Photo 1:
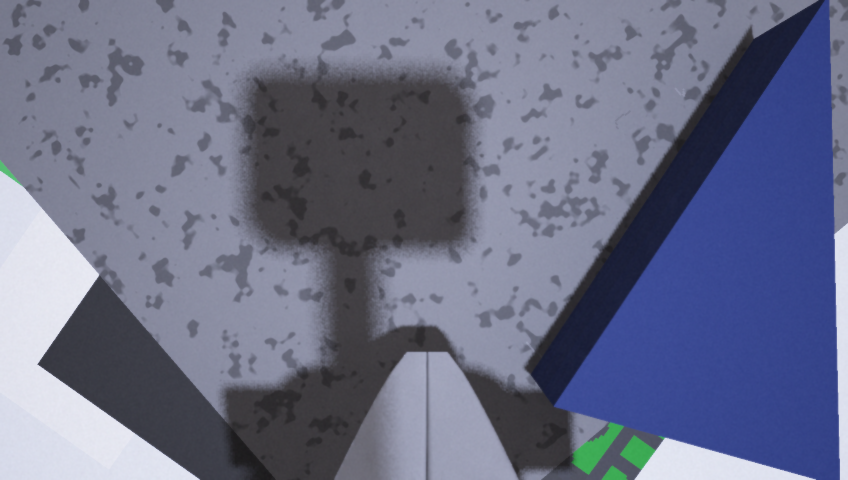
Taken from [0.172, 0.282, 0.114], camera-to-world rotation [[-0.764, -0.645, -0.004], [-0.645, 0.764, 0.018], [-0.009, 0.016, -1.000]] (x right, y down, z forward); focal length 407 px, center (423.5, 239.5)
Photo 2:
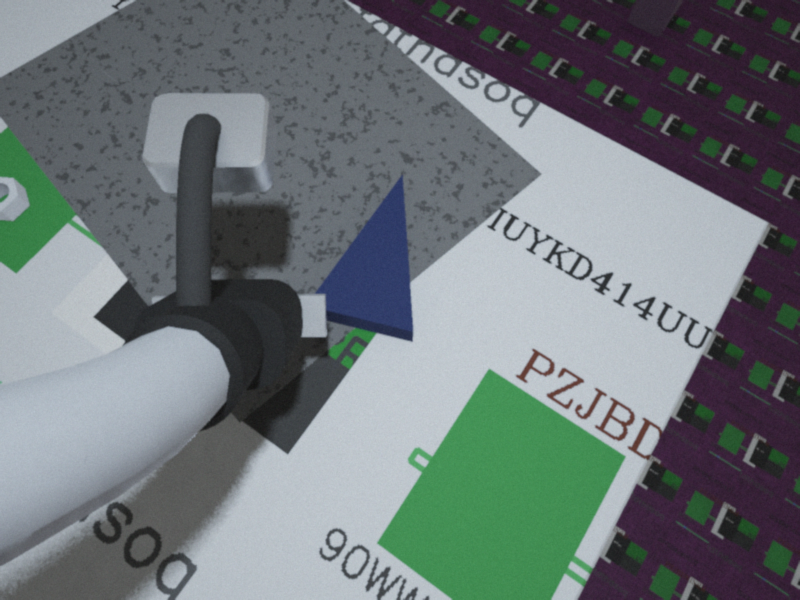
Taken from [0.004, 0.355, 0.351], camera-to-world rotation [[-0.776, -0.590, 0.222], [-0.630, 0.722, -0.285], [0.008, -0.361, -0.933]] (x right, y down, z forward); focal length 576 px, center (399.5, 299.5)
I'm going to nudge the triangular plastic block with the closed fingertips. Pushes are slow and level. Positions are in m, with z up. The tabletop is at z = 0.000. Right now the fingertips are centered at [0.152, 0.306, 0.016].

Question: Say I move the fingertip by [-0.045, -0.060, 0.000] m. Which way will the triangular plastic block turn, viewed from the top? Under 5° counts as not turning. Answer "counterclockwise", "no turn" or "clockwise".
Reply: counterclockwise
